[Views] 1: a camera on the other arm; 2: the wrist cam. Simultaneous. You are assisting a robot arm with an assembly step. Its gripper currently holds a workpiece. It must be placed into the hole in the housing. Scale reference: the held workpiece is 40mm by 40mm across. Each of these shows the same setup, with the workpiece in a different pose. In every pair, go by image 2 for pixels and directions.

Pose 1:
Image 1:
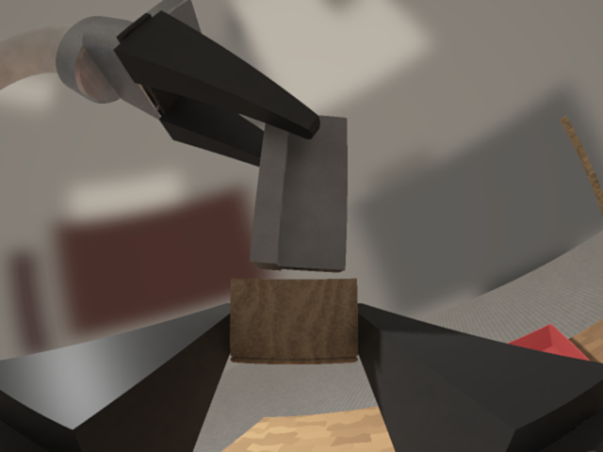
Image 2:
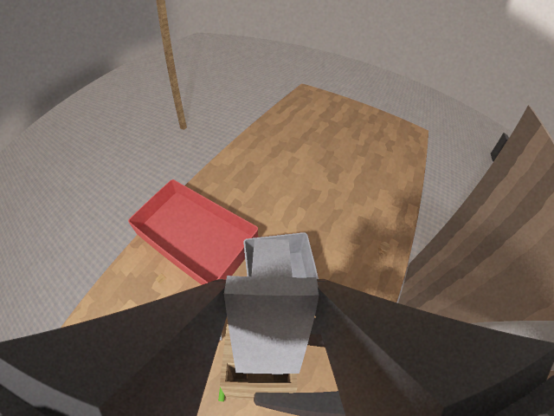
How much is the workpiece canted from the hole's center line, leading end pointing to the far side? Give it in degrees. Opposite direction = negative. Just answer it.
-4
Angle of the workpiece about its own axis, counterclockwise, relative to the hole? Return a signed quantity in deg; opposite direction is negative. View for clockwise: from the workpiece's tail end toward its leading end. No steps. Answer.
0
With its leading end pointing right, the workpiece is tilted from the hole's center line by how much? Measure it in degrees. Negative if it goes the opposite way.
-2
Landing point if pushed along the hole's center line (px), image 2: [267, 351]
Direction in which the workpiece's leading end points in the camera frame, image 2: [-0.03, 0.87, 0.48]

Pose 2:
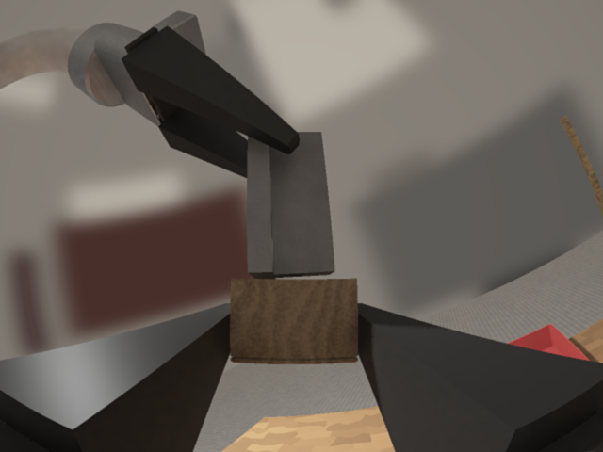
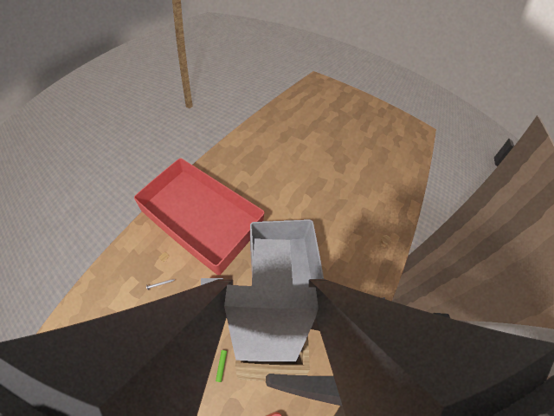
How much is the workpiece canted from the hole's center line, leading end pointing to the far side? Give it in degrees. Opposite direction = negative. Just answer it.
+3
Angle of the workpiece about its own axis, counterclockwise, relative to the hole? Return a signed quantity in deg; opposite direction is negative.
+2
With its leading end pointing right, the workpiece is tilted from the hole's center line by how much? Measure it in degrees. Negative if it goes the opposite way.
0
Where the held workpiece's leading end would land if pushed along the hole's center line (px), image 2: [266, 337]
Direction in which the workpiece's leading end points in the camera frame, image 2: [-0.05, 0.77, 0.64]

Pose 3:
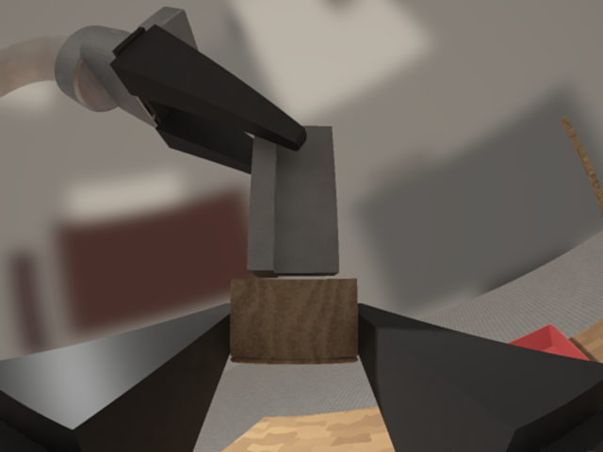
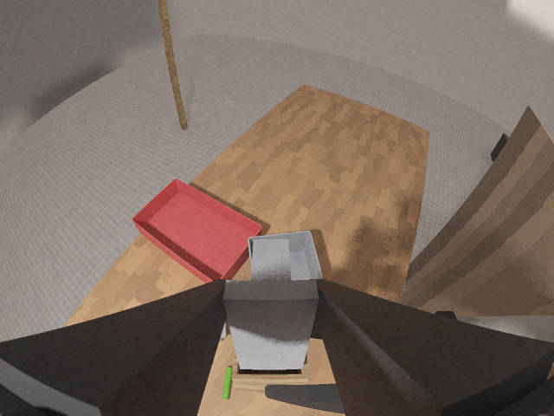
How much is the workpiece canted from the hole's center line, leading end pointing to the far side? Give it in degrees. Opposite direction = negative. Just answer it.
0
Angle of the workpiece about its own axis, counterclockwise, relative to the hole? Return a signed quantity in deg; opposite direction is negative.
0
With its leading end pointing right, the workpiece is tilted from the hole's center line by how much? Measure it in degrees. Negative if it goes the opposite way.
0
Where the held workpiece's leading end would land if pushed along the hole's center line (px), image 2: [271, 346]
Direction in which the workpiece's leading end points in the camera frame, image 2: [0.00, 0.84, 0.54]

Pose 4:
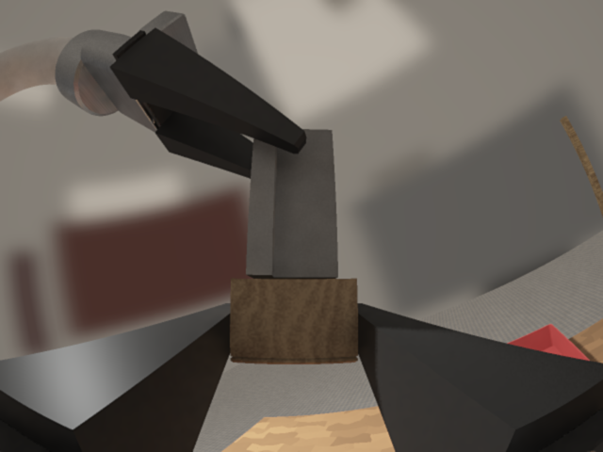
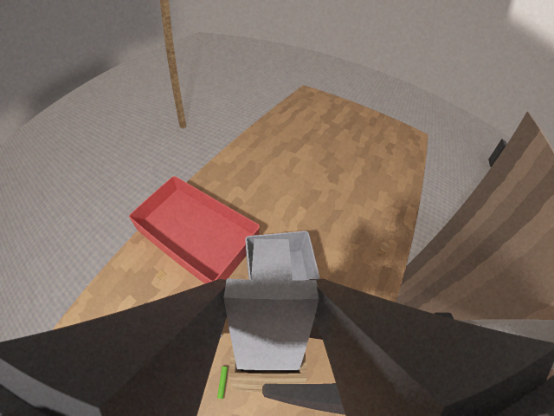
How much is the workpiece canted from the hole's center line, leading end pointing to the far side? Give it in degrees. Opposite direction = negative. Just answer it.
0
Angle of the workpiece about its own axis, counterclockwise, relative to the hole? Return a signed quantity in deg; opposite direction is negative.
0
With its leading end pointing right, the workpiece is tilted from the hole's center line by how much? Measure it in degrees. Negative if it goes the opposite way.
0
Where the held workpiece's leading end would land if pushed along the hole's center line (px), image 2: [268, 345]
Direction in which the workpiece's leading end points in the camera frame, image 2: [-0.02, 0.85, 0.53]

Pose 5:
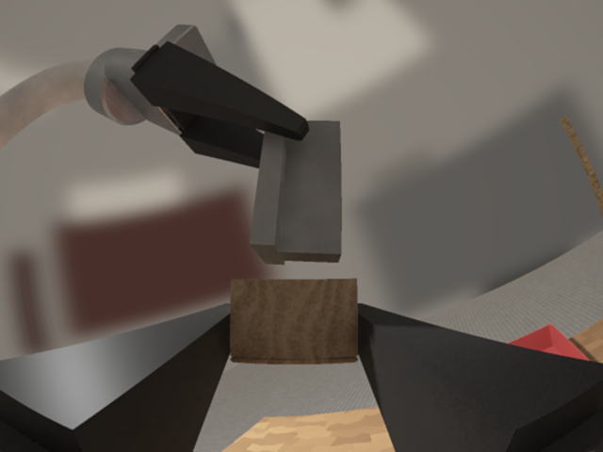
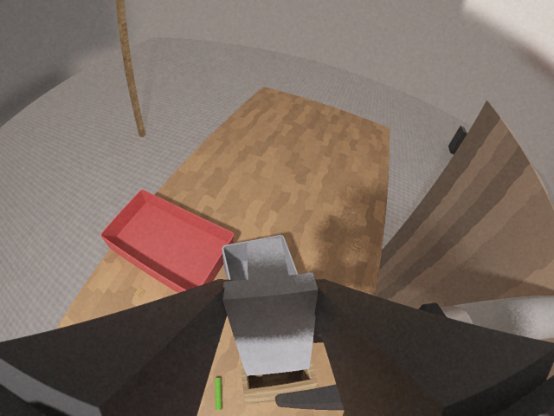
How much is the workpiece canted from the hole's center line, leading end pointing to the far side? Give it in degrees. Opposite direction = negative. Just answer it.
-2
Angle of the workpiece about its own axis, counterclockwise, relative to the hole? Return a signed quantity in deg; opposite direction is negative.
-4
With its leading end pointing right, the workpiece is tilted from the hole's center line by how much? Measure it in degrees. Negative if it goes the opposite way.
+5
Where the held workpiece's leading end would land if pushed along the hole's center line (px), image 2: [274, 355]
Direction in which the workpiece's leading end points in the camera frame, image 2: [0.06, 0.87, 0.49]
